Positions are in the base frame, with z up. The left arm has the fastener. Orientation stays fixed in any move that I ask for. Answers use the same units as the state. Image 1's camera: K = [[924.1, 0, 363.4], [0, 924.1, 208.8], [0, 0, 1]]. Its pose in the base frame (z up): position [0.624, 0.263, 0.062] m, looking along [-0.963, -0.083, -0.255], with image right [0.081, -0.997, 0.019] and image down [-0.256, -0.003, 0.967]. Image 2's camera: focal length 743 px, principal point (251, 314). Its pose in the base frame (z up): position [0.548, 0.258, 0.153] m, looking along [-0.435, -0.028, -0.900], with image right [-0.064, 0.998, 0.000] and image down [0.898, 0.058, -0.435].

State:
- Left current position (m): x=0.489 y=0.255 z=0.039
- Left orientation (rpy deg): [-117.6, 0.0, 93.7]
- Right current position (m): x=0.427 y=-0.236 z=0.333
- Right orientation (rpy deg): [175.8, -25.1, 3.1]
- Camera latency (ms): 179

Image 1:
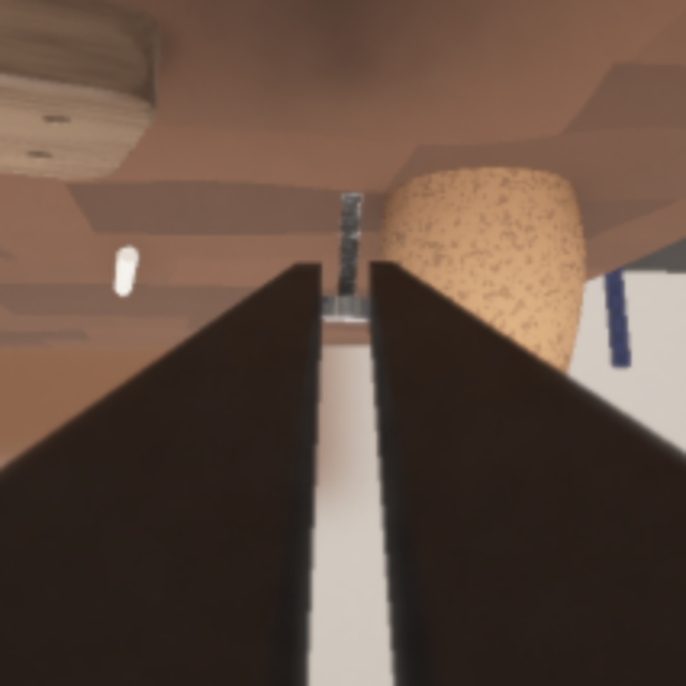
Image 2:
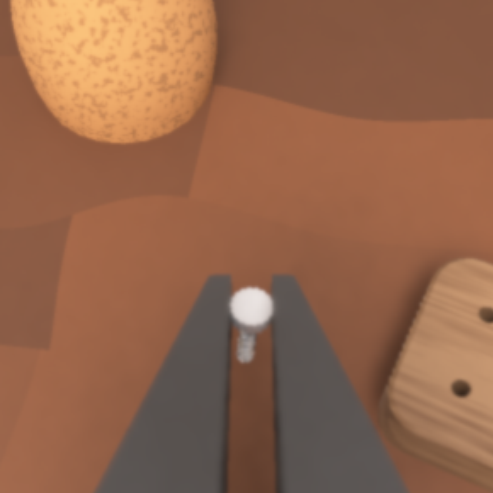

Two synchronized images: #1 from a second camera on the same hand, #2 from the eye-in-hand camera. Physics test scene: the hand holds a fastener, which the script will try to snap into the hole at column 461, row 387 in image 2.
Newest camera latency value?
179 ms
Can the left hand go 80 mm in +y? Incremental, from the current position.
x=0.000 y=0.080 z=0.000
